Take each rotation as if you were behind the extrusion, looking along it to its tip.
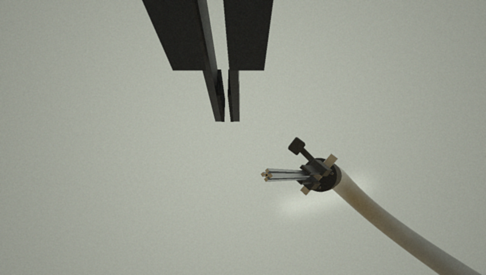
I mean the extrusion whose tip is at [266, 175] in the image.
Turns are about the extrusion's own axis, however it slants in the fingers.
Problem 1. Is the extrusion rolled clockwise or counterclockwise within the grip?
Counterclockwise
